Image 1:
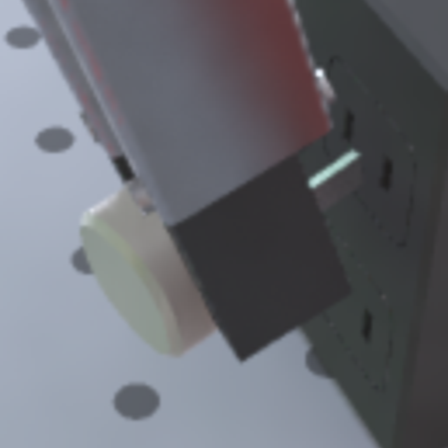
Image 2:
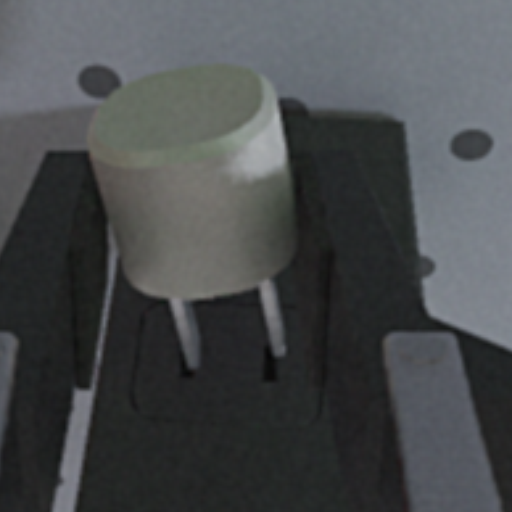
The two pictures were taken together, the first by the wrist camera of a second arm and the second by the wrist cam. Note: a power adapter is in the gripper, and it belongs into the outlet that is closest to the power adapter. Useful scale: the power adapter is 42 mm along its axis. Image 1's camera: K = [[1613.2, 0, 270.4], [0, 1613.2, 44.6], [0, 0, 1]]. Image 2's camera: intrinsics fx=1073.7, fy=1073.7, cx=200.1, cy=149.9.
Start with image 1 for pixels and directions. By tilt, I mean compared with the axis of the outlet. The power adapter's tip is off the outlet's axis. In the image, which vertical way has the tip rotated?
Up
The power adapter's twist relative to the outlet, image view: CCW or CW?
CCW
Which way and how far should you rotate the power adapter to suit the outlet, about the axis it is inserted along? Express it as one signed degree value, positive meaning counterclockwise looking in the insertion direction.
-4°
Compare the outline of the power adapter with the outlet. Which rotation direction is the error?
Counterclockwise
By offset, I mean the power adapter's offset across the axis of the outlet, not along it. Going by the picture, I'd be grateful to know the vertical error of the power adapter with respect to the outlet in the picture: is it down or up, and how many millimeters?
Up, 2.3 mm
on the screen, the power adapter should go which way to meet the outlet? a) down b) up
a
